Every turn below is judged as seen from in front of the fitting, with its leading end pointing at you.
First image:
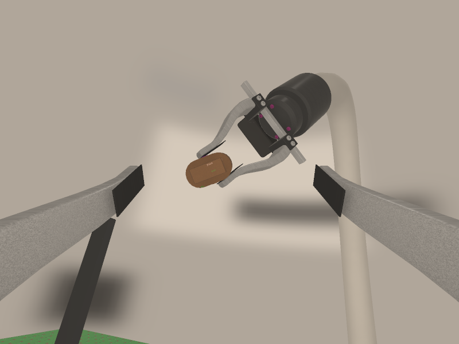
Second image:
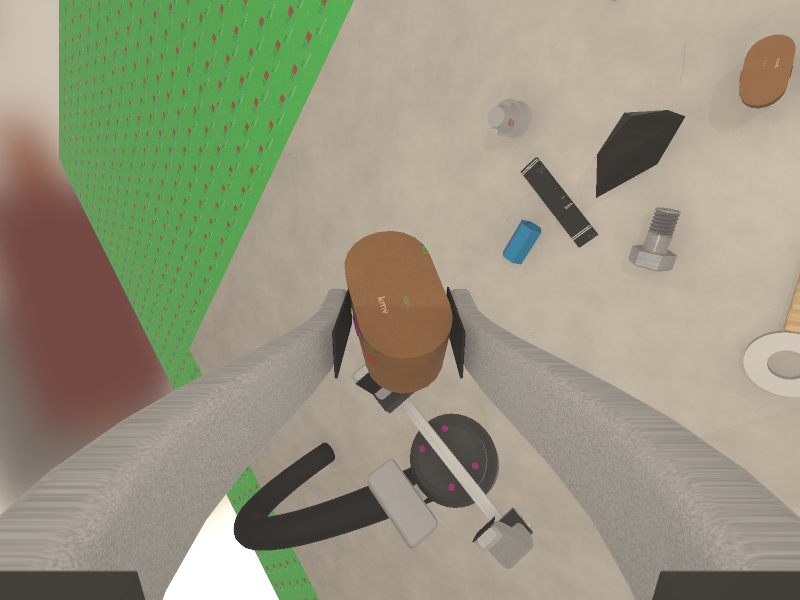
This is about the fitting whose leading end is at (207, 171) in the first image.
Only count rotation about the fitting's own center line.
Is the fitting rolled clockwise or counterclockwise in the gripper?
clockwise
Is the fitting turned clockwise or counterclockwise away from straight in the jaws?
clockwise
